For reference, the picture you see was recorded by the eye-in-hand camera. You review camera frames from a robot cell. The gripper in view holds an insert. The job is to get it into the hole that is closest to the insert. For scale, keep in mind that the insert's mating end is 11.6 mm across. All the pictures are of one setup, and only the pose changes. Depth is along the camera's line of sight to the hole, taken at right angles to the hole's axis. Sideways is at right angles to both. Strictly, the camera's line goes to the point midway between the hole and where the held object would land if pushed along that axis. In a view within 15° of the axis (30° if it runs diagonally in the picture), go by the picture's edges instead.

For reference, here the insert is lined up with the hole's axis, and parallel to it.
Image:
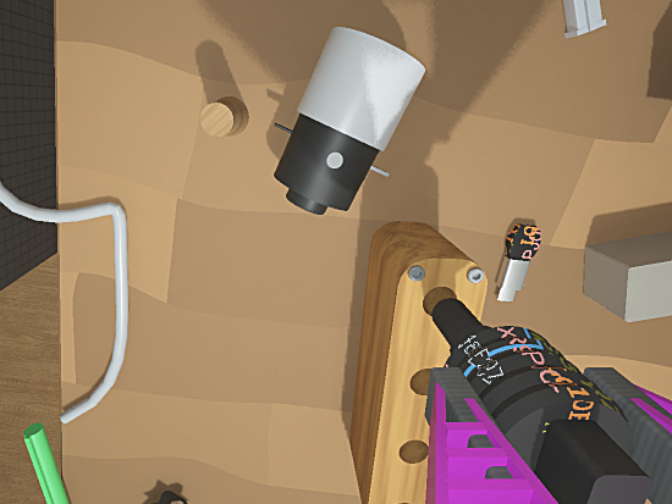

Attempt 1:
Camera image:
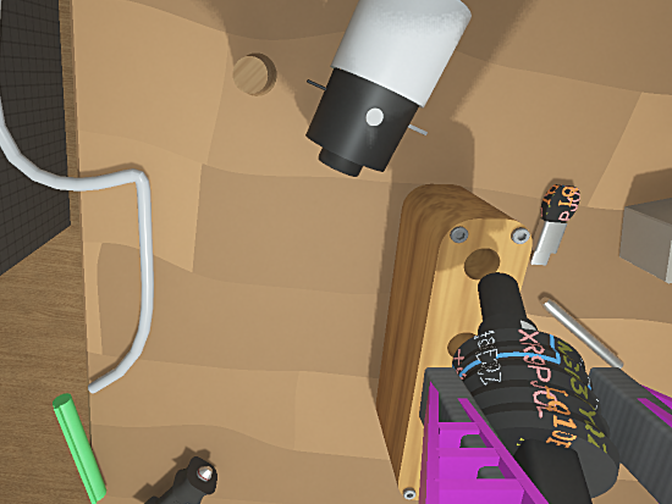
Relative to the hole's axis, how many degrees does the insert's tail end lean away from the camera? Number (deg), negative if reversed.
-4
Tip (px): (497, 285)

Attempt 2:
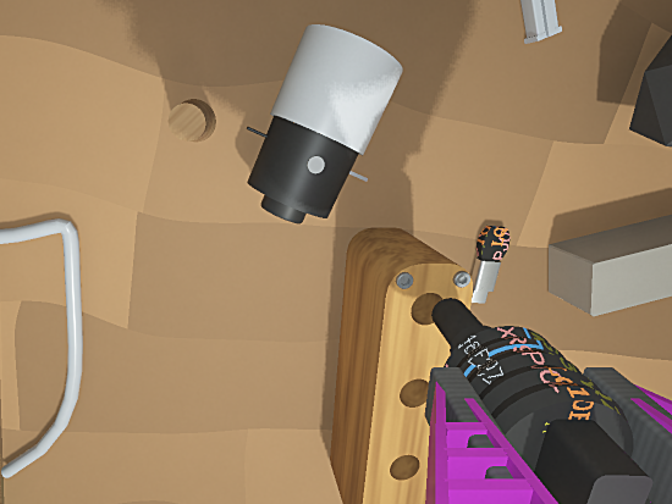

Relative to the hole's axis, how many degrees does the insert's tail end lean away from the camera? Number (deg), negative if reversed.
-5
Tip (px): (448, 312)

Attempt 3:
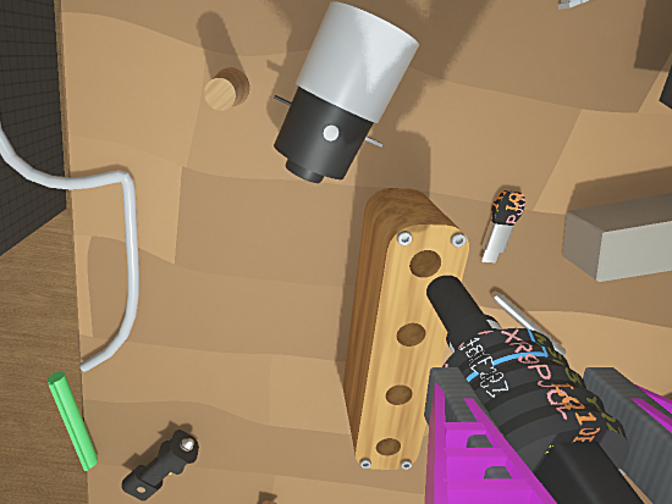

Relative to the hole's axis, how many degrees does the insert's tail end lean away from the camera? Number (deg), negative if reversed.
8
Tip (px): (443, 288)

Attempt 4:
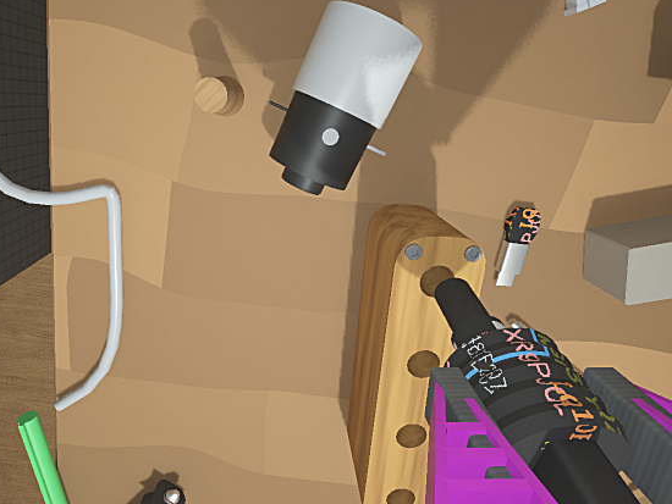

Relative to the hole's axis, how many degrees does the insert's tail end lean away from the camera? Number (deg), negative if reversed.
9
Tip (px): (451, 291)

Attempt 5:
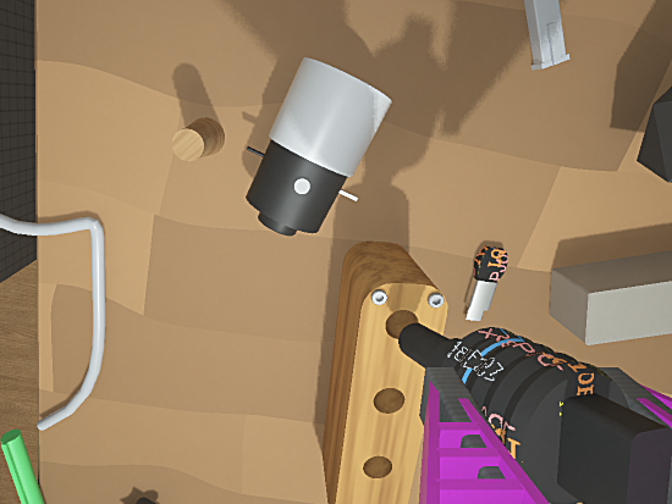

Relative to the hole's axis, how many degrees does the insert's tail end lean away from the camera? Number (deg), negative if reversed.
-3
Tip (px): (412, 339)
